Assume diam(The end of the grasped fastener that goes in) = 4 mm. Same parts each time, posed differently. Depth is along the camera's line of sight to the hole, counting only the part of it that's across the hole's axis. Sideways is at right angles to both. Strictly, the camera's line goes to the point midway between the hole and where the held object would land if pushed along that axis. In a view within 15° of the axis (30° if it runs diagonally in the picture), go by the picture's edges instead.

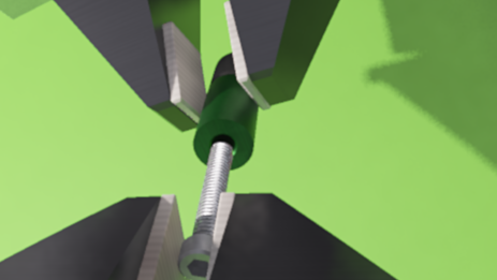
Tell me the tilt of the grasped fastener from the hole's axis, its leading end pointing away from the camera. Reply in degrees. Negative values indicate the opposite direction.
0

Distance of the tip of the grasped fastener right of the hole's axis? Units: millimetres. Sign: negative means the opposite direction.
0.0

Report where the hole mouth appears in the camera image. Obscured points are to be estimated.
(223, 145)

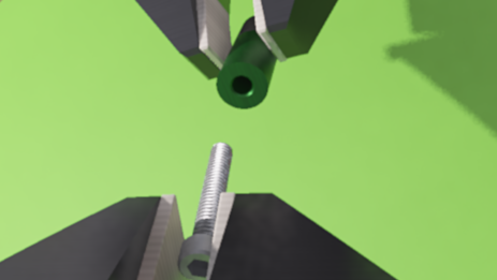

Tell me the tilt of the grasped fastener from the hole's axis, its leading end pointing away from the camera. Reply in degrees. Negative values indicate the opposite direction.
+2

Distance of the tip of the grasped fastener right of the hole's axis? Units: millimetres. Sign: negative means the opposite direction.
+0.6

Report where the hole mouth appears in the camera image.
(242, 86)

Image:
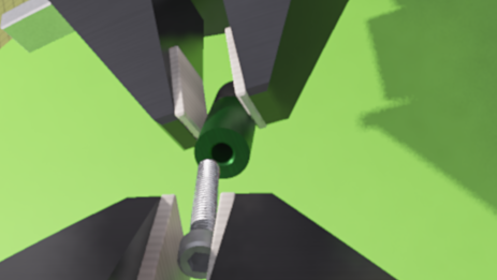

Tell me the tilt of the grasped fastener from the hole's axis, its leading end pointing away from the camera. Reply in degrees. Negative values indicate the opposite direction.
+3

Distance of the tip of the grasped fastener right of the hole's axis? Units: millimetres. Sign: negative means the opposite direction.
-1.5

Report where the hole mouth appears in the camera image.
(221, 153)

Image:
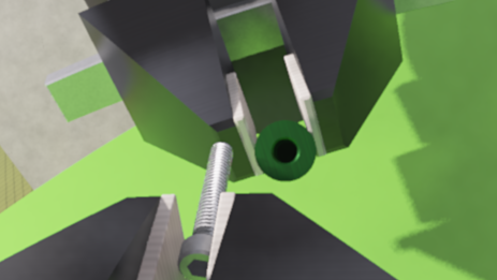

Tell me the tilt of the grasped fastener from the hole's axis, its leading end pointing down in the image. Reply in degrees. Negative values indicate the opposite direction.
-33

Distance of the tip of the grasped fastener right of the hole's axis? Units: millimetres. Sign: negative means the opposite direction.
-10.9

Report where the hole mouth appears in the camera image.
(285, 151)
